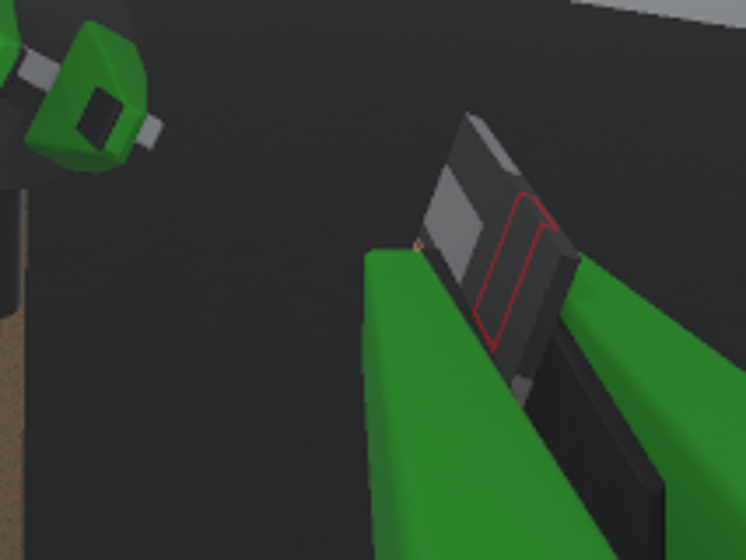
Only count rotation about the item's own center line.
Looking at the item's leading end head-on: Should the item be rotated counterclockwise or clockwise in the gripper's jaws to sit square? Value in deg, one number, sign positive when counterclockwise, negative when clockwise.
-20
